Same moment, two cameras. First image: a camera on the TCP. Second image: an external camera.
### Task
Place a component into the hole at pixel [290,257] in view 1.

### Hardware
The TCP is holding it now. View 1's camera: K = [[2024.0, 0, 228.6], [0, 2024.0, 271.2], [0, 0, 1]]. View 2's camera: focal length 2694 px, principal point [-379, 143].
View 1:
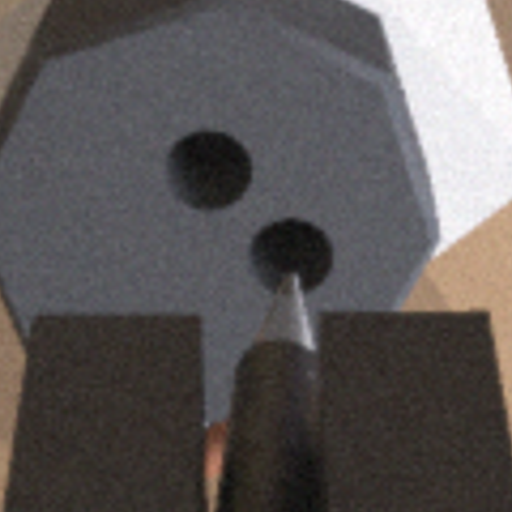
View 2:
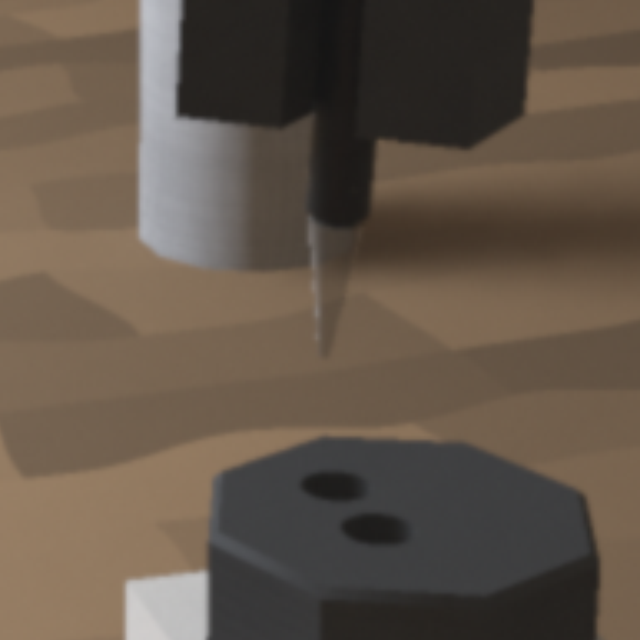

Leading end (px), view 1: [290, 279]
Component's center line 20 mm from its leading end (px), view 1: [277, 400]
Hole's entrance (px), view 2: [336, 486]
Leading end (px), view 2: [323, 355]
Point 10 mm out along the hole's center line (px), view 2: [338, 404]
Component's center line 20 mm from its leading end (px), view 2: [339, 183]
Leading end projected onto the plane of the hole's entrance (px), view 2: [319, 510]
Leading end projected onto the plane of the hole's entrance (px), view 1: [287, 189]
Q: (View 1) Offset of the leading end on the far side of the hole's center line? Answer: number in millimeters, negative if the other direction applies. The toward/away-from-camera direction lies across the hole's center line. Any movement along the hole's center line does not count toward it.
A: -6.9
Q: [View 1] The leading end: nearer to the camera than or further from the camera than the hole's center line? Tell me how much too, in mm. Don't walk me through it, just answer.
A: 6.9 mm nearer
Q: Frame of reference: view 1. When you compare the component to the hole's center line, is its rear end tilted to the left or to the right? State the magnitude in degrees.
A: 3° left
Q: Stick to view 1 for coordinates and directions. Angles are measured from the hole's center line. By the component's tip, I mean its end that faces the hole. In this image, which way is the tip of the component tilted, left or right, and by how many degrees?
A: Right, 3 degrees
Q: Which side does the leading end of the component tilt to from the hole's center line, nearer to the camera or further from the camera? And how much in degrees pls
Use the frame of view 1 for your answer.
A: 0°
